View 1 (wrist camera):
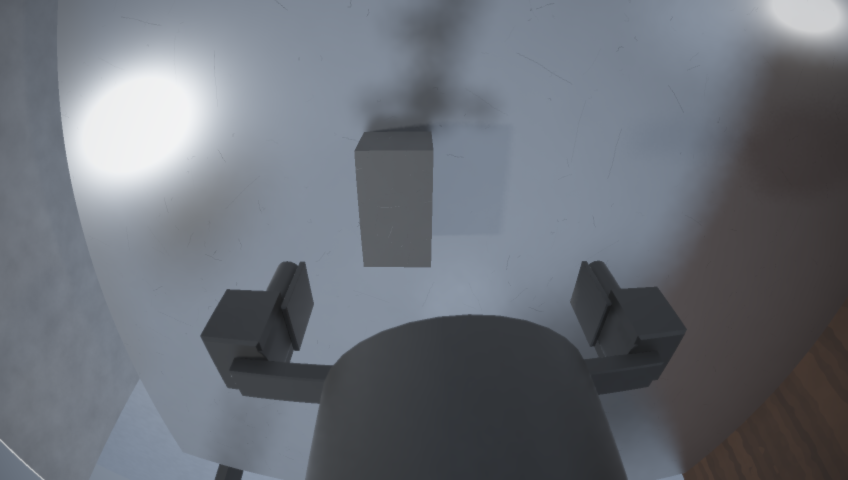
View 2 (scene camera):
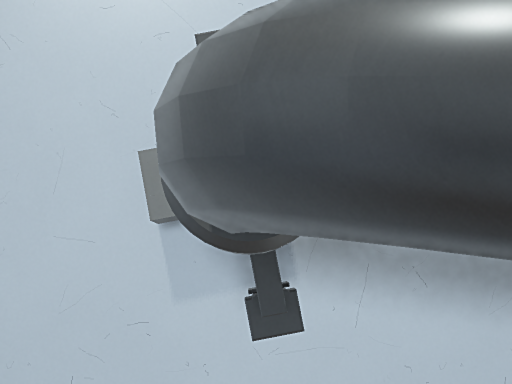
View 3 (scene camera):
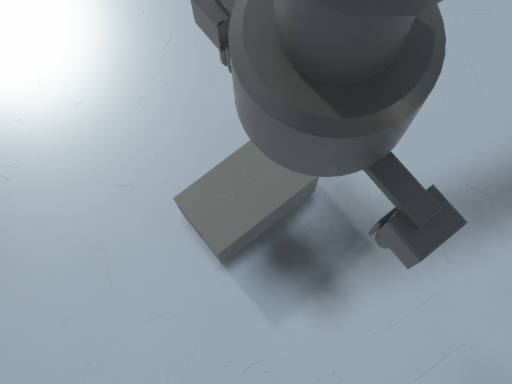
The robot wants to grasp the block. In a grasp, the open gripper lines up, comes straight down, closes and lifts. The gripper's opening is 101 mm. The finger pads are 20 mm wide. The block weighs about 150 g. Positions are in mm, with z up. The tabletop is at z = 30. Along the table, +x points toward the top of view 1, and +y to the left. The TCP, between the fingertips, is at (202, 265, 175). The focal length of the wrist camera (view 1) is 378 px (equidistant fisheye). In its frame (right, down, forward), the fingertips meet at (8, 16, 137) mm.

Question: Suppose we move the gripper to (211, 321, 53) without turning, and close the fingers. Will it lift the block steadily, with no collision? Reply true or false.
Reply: false

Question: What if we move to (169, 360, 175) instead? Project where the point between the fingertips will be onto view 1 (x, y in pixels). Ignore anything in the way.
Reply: (231, 337)

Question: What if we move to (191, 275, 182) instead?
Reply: (418, 319)

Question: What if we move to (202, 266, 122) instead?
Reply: (435, 216)

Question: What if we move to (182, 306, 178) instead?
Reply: (339, 328)

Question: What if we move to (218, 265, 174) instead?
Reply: (444, 245)

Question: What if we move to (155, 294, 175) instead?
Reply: (376, 366)

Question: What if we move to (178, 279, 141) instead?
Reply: (409, 280)

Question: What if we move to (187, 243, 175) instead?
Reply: (499, 312)
